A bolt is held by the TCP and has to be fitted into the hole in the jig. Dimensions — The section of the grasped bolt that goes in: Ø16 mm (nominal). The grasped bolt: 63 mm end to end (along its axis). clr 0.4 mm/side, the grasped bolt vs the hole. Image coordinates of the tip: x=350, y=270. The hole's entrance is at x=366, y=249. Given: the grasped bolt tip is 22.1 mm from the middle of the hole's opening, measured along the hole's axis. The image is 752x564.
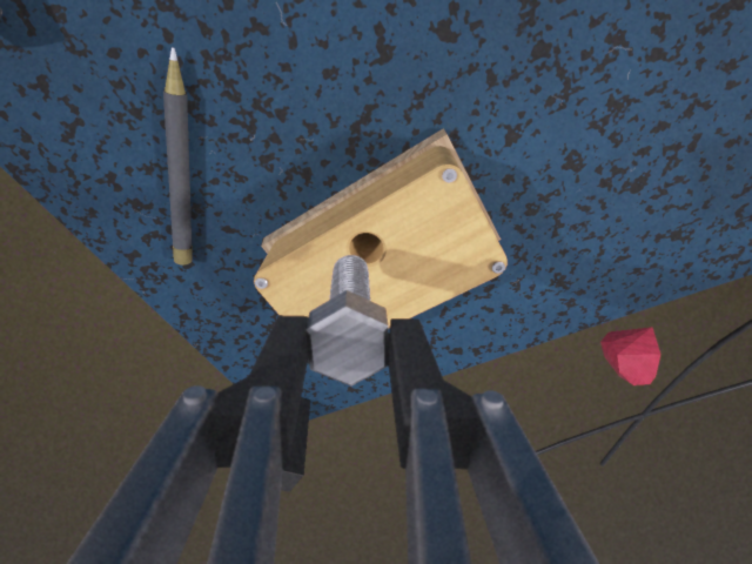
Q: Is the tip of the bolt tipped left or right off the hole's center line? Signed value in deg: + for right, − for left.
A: -3
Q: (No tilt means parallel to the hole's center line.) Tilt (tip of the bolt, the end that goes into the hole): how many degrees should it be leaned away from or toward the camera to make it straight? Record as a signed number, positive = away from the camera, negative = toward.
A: -6°
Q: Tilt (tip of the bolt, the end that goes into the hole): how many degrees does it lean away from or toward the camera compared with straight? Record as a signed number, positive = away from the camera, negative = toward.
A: 6°
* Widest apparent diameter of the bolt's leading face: 33 px
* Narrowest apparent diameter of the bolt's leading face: 30 px
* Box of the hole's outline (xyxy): [348, 233, 383, 265]
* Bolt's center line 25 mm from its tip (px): x=350, y=295
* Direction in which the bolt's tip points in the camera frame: [-0.04, -0.41, 0.91]
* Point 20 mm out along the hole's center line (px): x=363, y=269
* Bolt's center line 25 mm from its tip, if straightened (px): x=345, y=301
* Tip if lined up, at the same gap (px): x=363, y=271
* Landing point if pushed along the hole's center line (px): x=354, y=249
